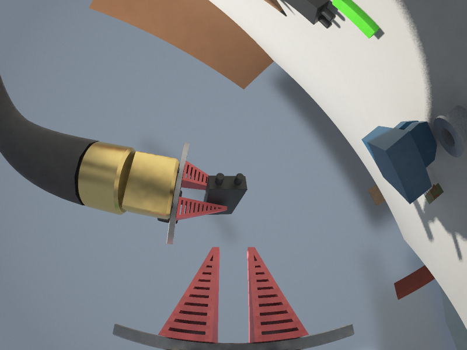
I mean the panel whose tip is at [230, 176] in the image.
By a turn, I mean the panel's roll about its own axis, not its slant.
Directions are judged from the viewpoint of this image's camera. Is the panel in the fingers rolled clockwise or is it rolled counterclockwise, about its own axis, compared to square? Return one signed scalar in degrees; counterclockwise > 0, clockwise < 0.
+9
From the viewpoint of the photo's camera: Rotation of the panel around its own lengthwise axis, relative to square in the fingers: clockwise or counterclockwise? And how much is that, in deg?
9° counterclockwise
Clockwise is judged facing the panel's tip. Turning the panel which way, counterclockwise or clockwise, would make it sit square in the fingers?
clockwise
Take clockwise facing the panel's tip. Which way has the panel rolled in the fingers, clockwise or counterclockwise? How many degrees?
9° counterclockwise
